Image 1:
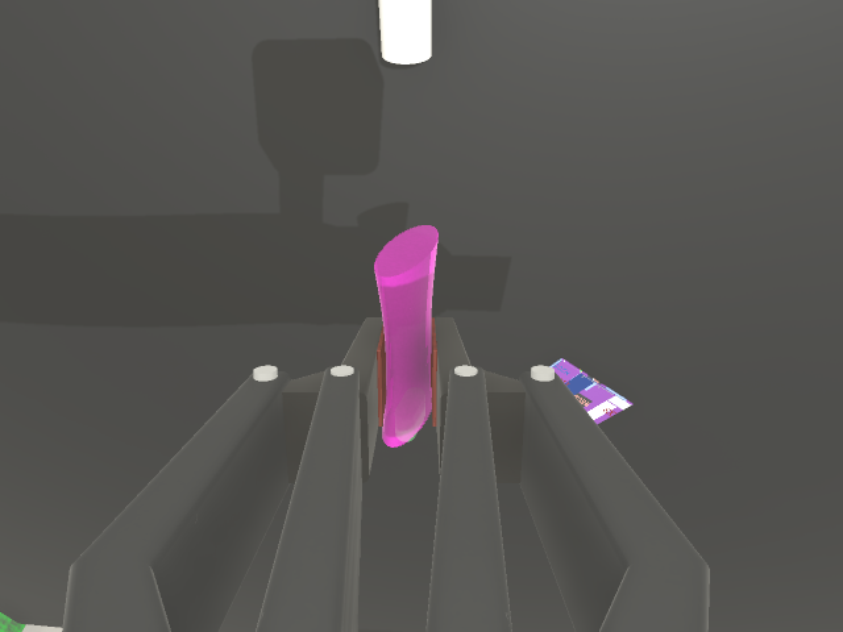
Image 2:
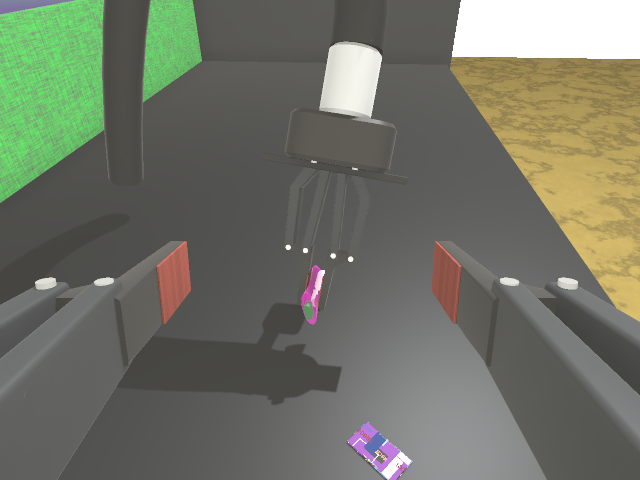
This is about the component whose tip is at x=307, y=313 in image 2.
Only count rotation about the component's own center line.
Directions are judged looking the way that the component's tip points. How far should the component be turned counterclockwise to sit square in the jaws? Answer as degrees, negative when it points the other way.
19
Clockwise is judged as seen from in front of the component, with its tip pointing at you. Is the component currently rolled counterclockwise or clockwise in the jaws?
Counterclockwise
